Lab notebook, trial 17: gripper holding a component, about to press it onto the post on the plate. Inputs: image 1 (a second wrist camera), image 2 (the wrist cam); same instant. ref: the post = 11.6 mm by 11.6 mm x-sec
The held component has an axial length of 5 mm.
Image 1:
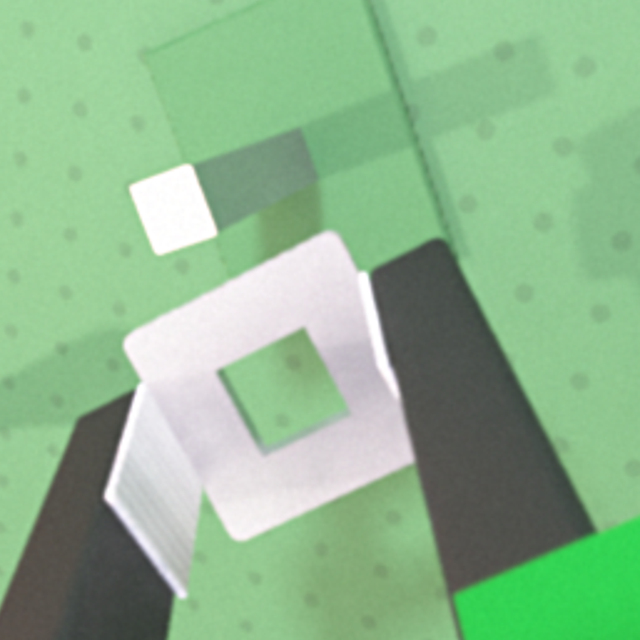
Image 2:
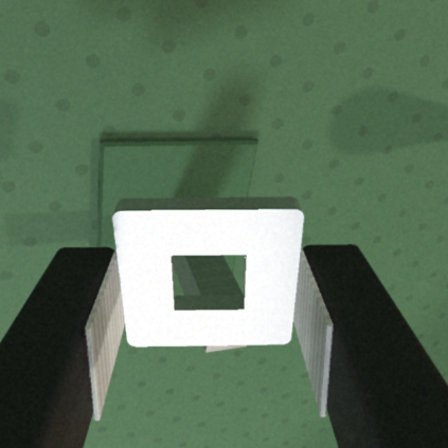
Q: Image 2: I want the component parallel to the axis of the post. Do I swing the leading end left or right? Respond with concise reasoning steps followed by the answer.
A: Leading end at (208, 268)
10 mm back along its center line: (209, 301)
If it were straight, that would be at (223, 300)
The difference has a component of 13.5 px left
At about 5.1 px/mm, that's 13.5 / 5.1 = 2.6 mm
Its back end leans asin(2.6 / 10) = 15° that way, so its leading end points right
Answer: Left
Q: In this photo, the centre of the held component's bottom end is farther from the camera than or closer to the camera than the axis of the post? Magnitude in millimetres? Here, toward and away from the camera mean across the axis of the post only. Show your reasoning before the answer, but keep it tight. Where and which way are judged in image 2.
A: Image 2: leading end at (208, 268), post at (229, 333)
Image 1: leading end at (286, 383), post at (173, 210)
Let g be the gap along the axis, d the offset away from image 2's camera, and s the offset to the right in image 2
s ≈ 1.9 mm
In image 2 it looks -14.1 mm out along the axis: 0.78 g + 0.63 d - 0.01 s = -14.1
In image 1 it looks 31.0 mm across the axis (down is positive): -0.92 d + 0.38 s = 31.0
Solving: g = 8.5 mm, d = -32.9 mm
Answer: Closer, 32.9 mm
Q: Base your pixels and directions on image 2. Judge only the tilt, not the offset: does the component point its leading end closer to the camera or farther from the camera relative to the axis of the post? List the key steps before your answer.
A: Leading end at (208, 268)
10 mm back along its center line: (209, 301)
If it were straight, that would be at (223, 300)
The difference has a component of 3.9 px closer to the camera
At about 3.49 px/mm, that's 3.9 / 3.49 = 1.1 mm
Its back end leans asin(1.1 / 10) = 6° that way, so its leading end points farther from the camera
Answer: Farther
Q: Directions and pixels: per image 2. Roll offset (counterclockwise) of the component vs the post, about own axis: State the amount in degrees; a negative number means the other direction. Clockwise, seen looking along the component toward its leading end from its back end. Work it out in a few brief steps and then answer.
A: Across its leading end, its midline runs from (124, 269) to (293, 267)
Matched to the post, that would run from (123, 260) to (291, 276)
So it's rolled about 8° counterclockwise
Answer: 8
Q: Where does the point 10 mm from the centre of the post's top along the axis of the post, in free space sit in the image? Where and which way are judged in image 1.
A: (142, 223)
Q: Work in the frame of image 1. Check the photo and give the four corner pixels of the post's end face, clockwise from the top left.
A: (131, 187), (189, 165), (216, 233), (157, 253)
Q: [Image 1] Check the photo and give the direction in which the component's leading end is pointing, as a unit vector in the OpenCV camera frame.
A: [0.10, -0.19, 0.98]
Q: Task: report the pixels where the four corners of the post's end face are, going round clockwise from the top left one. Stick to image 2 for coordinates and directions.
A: (211, 320), (253, 315), (246, 346), (205, 352)
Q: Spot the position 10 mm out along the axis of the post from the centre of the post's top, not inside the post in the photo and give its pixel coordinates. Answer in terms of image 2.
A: (242, 363)
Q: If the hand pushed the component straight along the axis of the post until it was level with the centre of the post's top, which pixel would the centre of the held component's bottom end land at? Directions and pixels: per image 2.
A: (198, 245)
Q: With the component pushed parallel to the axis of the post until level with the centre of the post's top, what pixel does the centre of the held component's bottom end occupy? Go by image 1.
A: (305, 364)
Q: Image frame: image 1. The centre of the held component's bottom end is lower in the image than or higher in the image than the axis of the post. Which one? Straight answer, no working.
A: Lower
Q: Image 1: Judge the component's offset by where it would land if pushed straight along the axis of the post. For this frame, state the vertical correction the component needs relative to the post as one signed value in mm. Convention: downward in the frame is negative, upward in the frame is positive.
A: +23.6 mm
